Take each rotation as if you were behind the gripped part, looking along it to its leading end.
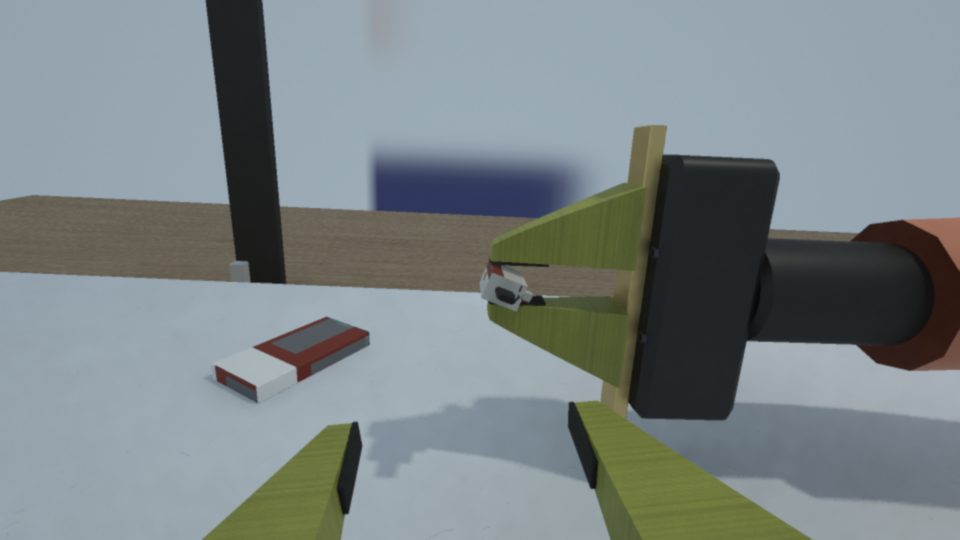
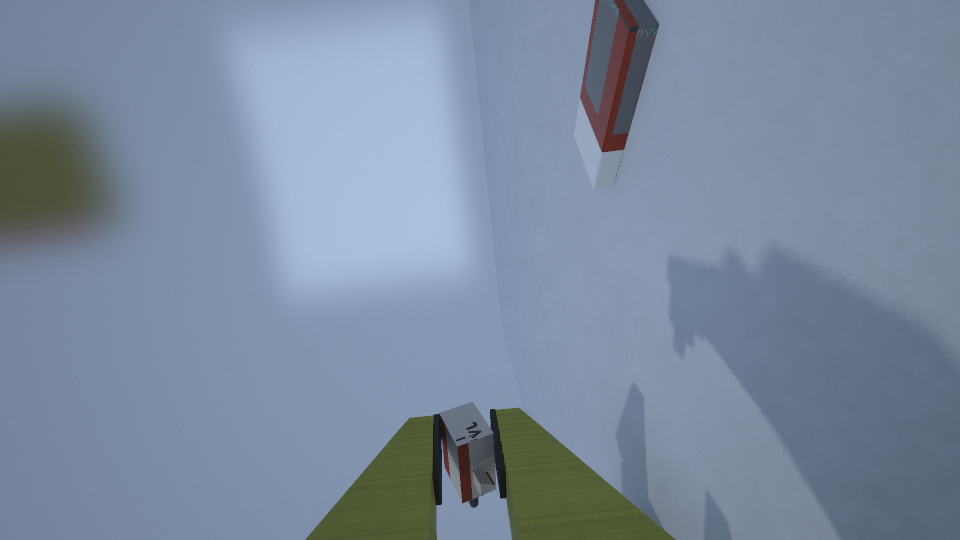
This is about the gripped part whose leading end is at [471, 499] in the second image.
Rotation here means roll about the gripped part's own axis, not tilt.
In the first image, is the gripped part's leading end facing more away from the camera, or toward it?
Toward
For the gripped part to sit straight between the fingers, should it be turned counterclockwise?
No
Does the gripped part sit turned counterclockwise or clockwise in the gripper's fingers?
Counterclockwise
